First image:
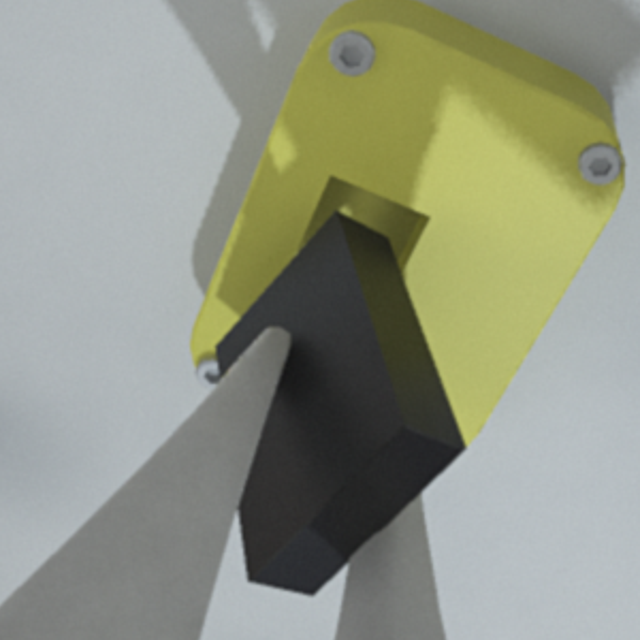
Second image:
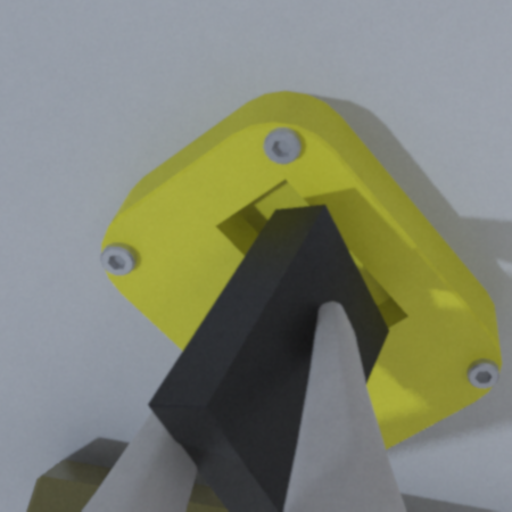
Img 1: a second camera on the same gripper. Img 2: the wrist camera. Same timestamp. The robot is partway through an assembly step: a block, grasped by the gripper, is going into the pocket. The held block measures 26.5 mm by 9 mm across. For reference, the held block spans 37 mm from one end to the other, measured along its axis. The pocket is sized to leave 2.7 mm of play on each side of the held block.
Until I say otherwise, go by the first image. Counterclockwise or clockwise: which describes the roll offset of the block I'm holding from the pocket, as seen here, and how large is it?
Clockwise, 17°.

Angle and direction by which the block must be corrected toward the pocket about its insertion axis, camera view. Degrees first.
17° counterclockwise

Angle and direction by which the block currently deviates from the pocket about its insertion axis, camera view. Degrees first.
17° clockwise

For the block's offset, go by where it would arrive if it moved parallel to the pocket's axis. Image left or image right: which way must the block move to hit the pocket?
Image right

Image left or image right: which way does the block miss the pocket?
Image left

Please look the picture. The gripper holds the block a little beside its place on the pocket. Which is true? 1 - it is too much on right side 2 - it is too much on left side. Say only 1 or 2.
2

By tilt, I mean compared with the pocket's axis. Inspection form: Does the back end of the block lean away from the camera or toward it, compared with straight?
The back end leans 4° away from the camera.

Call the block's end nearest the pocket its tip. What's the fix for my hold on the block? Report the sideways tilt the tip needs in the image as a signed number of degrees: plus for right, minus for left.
20°

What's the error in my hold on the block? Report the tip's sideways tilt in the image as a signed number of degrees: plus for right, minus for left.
-20°
